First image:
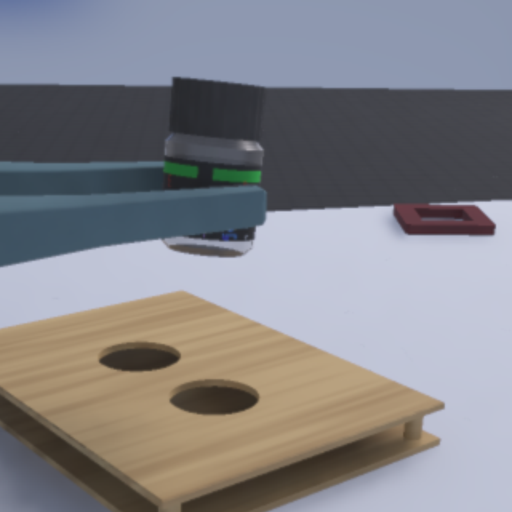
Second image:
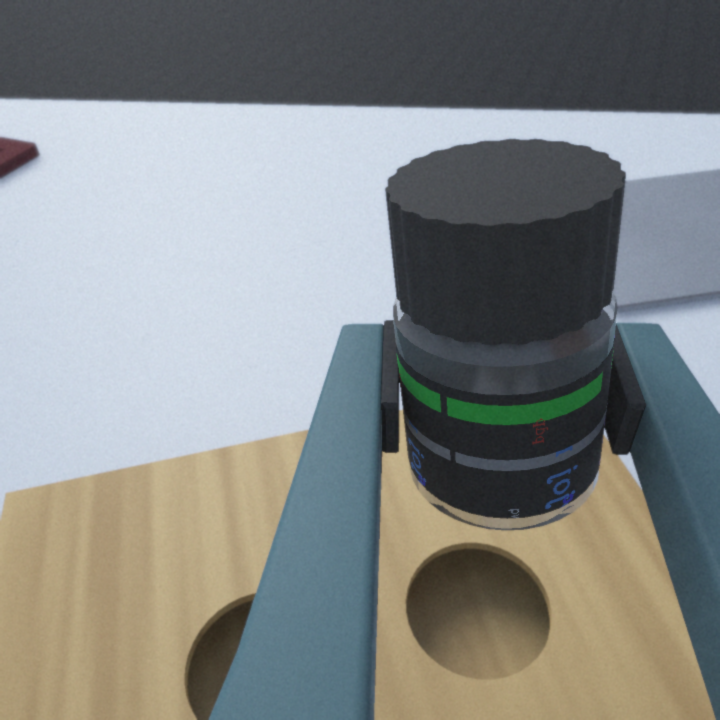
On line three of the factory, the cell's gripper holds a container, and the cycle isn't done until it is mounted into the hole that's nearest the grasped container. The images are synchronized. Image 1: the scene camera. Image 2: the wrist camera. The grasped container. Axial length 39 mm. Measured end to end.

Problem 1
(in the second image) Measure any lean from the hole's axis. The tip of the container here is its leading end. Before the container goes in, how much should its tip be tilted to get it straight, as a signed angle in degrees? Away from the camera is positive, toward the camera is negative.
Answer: +6°

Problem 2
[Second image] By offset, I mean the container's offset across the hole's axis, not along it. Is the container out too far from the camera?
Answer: No

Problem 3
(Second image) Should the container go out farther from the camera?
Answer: Yes

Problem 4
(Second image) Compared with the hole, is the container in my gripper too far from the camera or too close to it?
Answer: It's too close to the camera.

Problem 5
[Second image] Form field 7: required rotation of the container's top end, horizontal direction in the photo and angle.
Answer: Right, 6°
